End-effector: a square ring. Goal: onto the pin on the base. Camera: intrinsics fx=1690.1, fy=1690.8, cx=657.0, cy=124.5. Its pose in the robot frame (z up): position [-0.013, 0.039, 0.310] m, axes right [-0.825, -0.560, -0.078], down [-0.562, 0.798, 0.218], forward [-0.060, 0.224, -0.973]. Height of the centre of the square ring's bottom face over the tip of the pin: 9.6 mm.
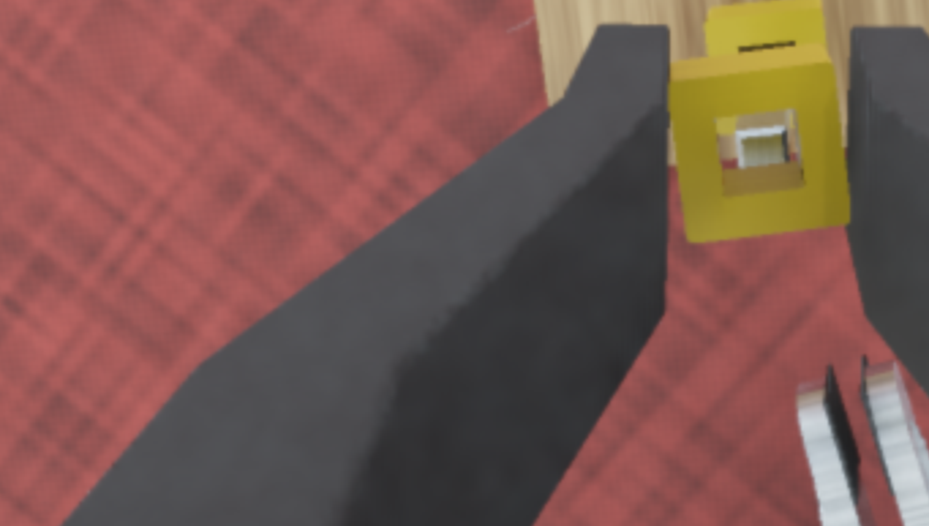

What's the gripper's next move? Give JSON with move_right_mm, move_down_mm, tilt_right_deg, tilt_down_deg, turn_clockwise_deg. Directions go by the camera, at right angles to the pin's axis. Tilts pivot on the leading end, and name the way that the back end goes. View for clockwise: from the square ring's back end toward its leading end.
{"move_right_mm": 0.8, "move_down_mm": 5.4, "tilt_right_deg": -3, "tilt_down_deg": 1, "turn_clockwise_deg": 1}
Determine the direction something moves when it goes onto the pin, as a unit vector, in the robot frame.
[0.00, 0.00, -1.00]
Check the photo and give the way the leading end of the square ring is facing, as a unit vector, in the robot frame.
[0.04, 0.05, -1.00]
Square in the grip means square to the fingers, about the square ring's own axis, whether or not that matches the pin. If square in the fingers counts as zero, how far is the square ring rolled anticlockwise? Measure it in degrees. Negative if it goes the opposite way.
8
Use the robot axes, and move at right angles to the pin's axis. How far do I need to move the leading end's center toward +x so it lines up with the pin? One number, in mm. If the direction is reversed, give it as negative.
-4
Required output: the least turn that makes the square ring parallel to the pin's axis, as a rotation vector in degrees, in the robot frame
[-3, 2, 0]
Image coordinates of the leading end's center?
(755, 128)
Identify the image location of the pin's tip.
(763, 154)
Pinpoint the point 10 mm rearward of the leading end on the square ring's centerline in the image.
(758, 147)
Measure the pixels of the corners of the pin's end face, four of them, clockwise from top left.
(740, 137), (781, 133), (785, 172), (745, 176)
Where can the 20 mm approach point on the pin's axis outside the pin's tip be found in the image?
(760, 198)
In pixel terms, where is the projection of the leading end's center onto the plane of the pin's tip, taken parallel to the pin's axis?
(757, 110)
